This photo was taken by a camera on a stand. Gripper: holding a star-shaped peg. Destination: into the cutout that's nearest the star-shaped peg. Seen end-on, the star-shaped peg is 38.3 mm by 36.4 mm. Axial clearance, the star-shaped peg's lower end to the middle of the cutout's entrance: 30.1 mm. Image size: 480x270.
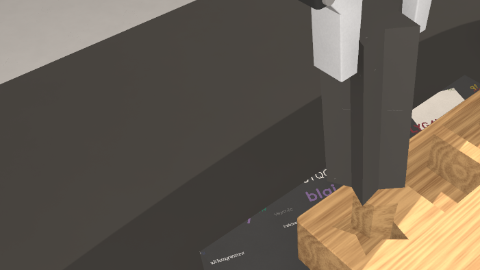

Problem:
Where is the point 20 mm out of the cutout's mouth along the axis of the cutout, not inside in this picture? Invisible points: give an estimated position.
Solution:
(374,198)
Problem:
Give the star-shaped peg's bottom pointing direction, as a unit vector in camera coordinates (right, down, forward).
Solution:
[0.07, 0.65, 0.75]
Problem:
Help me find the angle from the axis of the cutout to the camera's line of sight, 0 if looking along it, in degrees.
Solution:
39 degrees
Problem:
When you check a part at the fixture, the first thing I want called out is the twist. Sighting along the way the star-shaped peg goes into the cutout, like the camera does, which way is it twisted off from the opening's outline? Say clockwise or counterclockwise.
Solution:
counterclockwise
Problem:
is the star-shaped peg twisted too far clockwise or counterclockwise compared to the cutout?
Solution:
counterclockwise
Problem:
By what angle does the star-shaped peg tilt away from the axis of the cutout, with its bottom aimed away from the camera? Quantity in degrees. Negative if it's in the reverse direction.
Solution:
2
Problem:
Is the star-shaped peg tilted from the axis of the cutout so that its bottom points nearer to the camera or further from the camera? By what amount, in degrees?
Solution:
further, 2 degrees
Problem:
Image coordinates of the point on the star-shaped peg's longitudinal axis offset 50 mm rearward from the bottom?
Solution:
(368,97)
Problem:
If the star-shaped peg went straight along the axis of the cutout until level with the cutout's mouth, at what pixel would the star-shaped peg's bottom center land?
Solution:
(362,213)
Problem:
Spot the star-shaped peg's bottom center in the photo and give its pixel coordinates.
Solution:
(366,174)
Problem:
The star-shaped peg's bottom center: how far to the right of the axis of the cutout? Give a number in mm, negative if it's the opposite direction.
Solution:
-5.5
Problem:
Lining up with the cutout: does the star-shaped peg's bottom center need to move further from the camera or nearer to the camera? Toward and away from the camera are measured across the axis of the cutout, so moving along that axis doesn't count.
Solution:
nearer
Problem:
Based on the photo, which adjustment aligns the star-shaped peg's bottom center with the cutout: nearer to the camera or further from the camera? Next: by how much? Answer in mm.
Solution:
nearer, 6.1 mm
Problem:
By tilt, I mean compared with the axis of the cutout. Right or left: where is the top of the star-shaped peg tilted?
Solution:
left
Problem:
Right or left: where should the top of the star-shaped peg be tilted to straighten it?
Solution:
right
